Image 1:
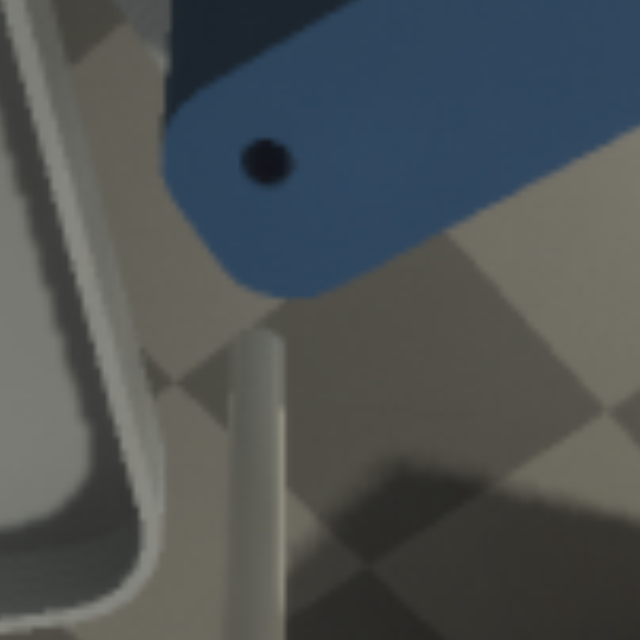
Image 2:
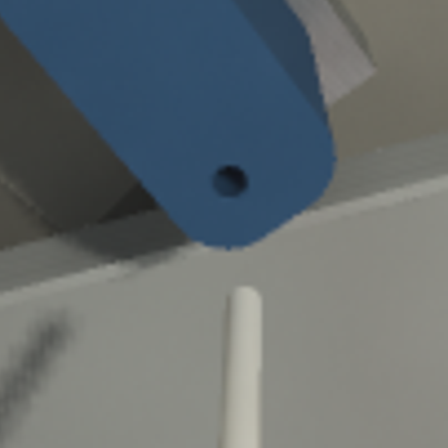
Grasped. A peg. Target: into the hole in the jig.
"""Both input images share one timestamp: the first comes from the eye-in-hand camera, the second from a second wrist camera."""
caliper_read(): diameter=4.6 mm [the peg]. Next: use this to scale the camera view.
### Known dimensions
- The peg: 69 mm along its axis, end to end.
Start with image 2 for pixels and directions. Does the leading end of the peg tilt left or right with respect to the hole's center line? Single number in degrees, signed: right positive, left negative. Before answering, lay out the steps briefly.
Leading end at (243, 302)
20 mm back along its center line: (240, 390)
If it were straight, that would be at (251, 389)
The difference has a component of 11.0 px left
At about 8.64 px/mm, that's 11.0 / 8.64 = 1.3 mm
Its back end leans asin(1.3 / 20) = 4° that way, so its leading end points right
Answer: 4
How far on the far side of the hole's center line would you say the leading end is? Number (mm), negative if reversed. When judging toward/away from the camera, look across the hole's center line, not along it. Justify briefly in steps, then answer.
Image 2: leading end at (243, 302), hole at (229, 183)
Image 1: leading end at (257, 350), hole at (265, 164)
Let g be the gap along the axis, d the offset away from image 2's camera, and s the offset to the right in image 2
s ≈ 0.4 mm
In image 2 it looks 14.6 mm out along the axis: 0.42 g + 0.91 d = 14.6
In image 1 it looks 15.8 mm out along the axis: 0.47 g + 0.88 s = 15.8
Solving: g = 32.9 mm, d = 0.9 mm
Answer: 0.9
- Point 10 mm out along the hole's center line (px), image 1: (265, 214)
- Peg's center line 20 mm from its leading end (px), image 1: (255, 472)
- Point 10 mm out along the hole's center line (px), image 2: (232, 215)
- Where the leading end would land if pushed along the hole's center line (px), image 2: (232, 188)
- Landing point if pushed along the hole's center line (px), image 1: (258, 167)
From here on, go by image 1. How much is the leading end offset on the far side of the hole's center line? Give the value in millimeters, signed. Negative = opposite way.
0.4
